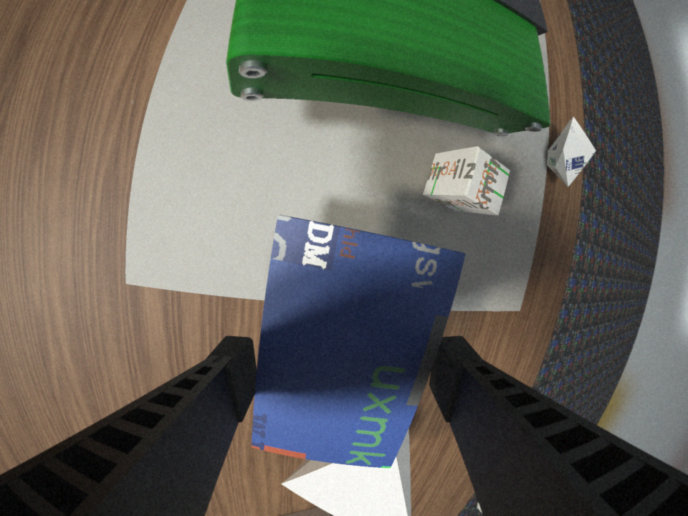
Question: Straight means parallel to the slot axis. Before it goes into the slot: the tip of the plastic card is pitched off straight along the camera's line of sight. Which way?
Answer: Away from the lens
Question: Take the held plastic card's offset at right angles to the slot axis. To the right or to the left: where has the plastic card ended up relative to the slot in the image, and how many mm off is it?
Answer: To the left, 11.8 mm
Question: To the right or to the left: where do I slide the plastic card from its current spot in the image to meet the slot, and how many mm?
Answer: To the right, 11.8 mm
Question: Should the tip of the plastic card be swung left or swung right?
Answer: It should be swung left.
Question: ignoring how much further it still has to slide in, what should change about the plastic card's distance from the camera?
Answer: make it closer
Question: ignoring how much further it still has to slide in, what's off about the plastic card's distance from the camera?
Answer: it's too far
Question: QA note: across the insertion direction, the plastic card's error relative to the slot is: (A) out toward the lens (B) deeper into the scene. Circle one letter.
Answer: B
